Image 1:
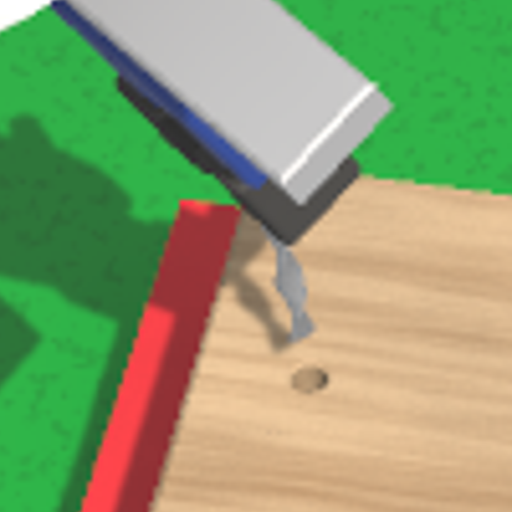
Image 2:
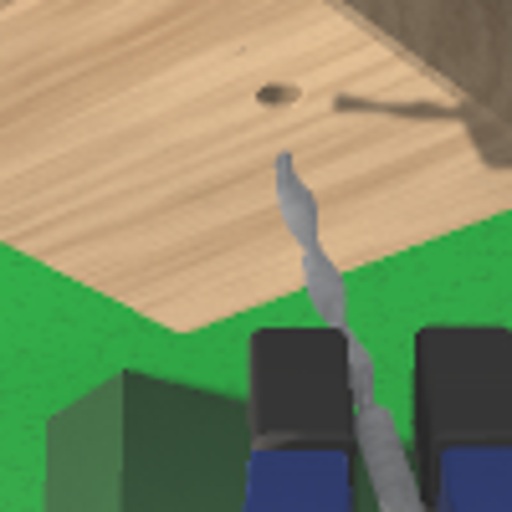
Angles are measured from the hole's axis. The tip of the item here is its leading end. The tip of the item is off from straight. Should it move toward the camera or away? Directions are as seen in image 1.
away
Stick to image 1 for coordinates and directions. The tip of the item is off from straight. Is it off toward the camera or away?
toward
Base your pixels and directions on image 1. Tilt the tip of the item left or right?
Left
